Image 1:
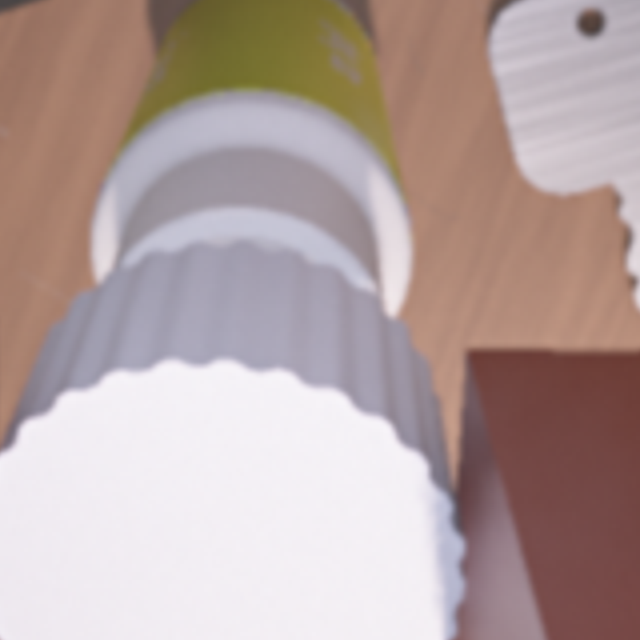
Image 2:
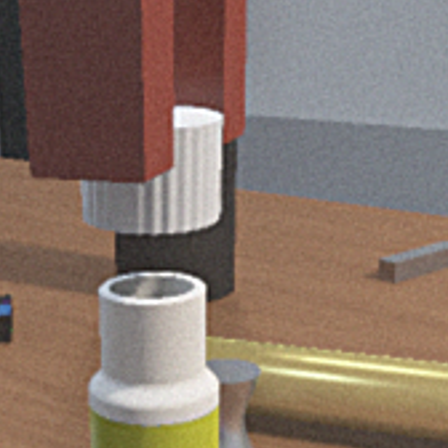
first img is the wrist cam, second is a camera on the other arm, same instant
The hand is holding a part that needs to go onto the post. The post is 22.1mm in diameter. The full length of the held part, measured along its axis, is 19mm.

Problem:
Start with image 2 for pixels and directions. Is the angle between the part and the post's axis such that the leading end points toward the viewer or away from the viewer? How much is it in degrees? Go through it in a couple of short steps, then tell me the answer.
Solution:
If it were straight, the part would be seen about 77° from end-on
It's seen about 76° from end-on
Its rear end leans 77 - 76 = 1° toward the viewer, so its leading end points away from the viewer
So: away, 1 deg
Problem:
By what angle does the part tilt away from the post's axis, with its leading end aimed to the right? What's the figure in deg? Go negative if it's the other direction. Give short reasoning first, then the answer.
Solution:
Leading end at (150, 216)
10 mm back along its center line: (150, 166)
If it were straight, that would be at (149, 166)
The difference has a component of 0.9 px to the right
At about 5.07 px/mm, that's 0.9 / 5.07 = 0.2 mm
Its rear end leans asin(0.2 / 10) = 1° that way, so its leading end points to the left
So: -1
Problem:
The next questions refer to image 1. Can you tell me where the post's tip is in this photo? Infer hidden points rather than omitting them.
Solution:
(242, 346)
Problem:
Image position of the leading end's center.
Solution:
(234, 427)
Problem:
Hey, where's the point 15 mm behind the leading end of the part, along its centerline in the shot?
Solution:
(221, 537)
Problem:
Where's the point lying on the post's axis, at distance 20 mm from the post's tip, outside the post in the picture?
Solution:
(232, 461)
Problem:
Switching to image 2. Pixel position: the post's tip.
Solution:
(151, 286)
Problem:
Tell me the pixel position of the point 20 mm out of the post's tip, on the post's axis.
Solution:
(150, 189)
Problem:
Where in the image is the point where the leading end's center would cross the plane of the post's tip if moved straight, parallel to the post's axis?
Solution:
(151, 286)
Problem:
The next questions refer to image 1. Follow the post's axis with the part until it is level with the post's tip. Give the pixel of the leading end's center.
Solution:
(241, 346)
